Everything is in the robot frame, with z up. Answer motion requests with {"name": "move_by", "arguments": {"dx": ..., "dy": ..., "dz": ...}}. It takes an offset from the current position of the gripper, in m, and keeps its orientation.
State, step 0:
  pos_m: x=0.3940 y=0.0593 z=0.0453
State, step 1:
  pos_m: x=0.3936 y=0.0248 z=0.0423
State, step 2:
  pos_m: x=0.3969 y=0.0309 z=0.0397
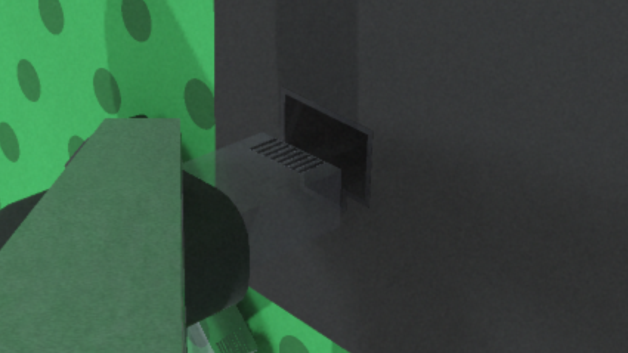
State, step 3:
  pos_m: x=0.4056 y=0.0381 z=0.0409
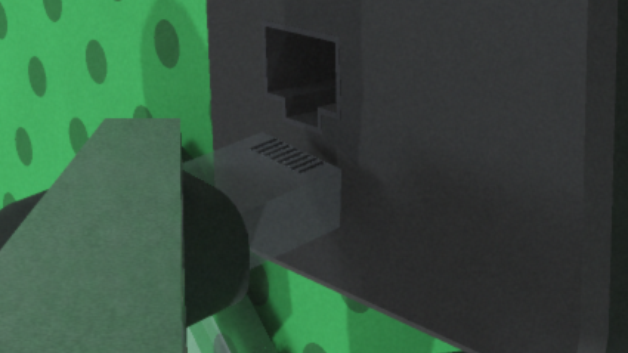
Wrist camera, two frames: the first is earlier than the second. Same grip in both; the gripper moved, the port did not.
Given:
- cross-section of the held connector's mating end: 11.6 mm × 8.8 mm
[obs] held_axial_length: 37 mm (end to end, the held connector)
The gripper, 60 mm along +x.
{"name": "move_by", "arguments": {"dx": 0.0600, "dy": 0.0000, "dz": 0.0000}}
